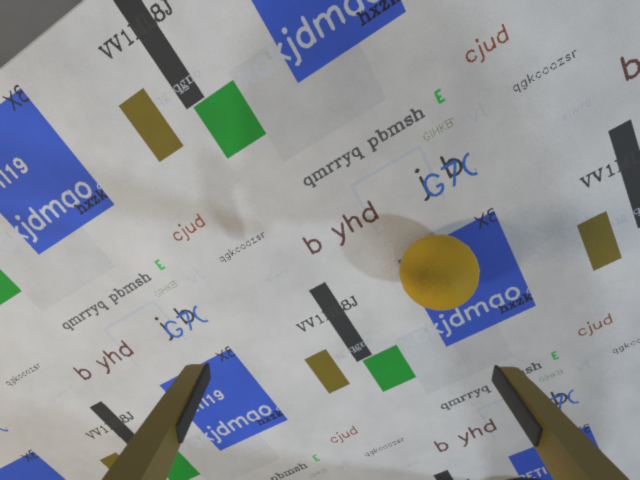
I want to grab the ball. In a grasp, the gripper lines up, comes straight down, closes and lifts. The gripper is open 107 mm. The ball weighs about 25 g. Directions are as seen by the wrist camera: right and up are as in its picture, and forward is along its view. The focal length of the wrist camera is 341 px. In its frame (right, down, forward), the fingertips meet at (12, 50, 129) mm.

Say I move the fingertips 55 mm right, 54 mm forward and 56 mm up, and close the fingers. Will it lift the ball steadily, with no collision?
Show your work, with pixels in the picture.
Open fingertips: (345, 227) and (544, 228)
Their height above the table: 24 mm
Way in: clear.
Between the pads: nothing. They close 2 mm to the side of it.
Answer: No.

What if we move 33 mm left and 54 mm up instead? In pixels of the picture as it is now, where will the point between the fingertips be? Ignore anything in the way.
(263, 229)

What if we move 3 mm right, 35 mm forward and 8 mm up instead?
(349, 325)

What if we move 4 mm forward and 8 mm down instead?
(349, 386)

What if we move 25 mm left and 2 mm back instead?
(284, 373)

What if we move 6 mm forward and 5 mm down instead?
(349, 378)

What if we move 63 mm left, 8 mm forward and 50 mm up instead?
(193, 240)

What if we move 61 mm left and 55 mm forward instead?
(228, 332)

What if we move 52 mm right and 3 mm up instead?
(487, 363)
